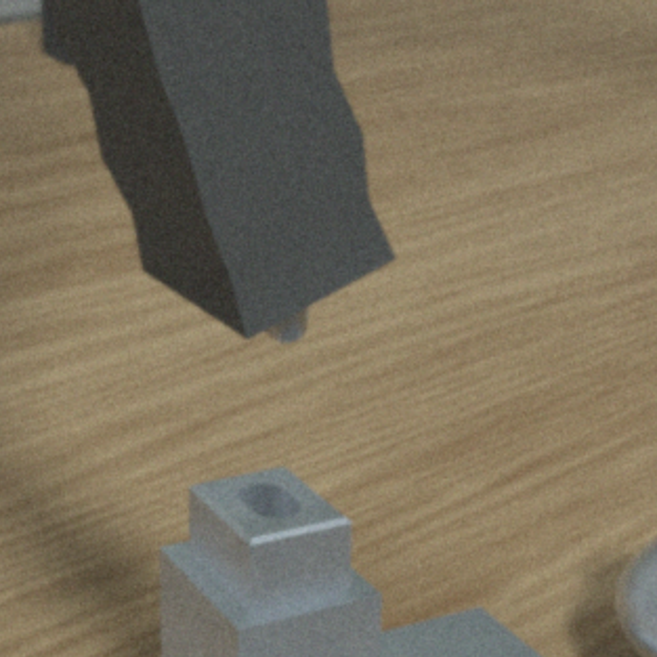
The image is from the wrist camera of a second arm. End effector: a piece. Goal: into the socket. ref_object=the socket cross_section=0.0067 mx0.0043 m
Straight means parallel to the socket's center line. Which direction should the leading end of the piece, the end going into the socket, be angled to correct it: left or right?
left
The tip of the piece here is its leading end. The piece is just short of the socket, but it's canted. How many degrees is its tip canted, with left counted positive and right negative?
-16.4°
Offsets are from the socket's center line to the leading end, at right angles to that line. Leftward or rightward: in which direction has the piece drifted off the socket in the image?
Rightward
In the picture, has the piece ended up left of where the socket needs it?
No
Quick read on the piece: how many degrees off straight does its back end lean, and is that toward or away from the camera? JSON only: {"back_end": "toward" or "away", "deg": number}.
{"back_end": "toward", "deg": 9.1}
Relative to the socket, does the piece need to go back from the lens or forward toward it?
Back from the lens, 8.9 mm.
